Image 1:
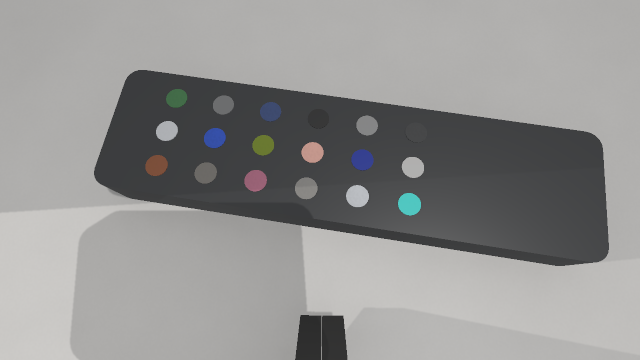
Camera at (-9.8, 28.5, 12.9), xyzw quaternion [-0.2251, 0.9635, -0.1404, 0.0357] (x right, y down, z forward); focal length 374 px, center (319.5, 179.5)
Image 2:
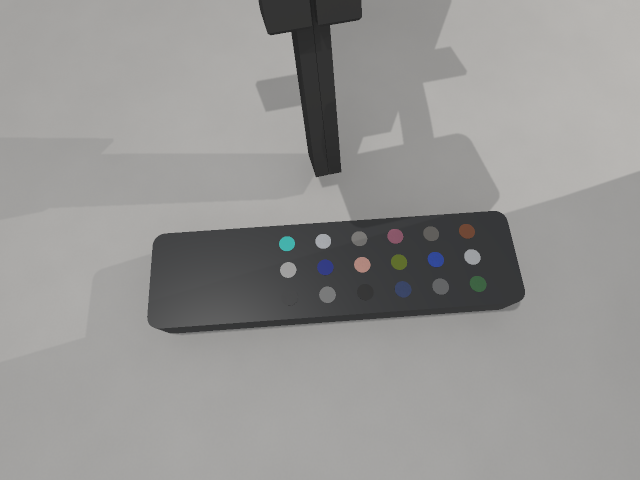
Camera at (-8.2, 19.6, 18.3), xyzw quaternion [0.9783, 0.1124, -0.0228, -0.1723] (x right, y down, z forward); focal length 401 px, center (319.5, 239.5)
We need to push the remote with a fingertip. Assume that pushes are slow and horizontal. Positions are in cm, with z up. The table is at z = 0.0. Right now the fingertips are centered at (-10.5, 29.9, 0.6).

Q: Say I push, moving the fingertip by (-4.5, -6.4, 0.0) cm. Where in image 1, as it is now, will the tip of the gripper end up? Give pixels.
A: (530, 225)

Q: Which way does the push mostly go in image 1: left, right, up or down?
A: right

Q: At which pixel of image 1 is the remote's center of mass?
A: (348, 166)

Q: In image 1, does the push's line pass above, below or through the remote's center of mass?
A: Below it

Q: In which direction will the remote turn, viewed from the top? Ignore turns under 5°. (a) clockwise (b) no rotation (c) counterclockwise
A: c
